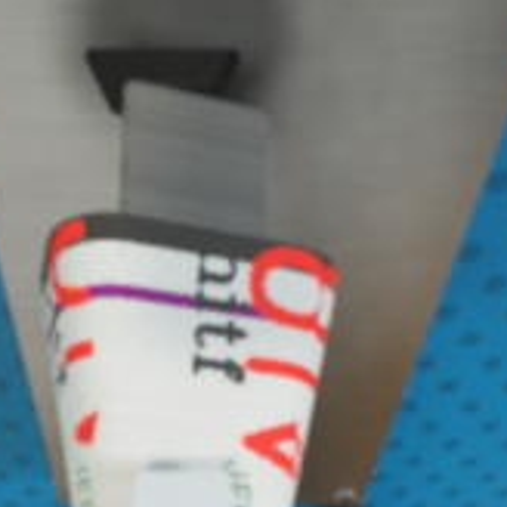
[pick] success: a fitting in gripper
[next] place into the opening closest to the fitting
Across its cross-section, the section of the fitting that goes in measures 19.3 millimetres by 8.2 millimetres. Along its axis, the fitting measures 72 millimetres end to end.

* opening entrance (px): (163, 83)
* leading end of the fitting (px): (190, 116)
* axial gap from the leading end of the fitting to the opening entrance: 4 mm
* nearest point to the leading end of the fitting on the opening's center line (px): (162, 101)
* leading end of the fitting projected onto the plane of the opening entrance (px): (190, 99)
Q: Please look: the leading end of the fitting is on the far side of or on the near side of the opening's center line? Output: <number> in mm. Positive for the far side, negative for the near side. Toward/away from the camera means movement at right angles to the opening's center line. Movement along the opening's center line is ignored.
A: 2
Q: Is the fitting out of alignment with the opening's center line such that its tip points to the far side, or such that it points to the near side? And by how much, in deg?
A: 18 degrees to the near side
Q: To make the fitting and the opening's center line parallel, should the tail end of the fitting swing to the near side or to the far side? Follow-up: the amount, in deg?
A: 18 degrees to the near side
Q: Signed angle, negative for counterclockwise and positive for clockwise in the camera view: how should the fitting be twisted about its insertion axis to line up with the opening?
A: -15°
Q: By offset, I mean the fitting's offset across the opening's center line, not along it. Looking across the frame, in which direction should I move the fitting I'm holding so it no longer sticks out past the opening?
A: To the left.
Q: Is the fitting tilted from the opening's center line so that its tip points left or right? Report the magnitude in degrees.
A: 1 degree right
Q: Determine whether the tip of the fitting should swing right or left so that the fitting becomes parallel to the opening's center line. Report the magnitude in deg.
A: 1 degree left
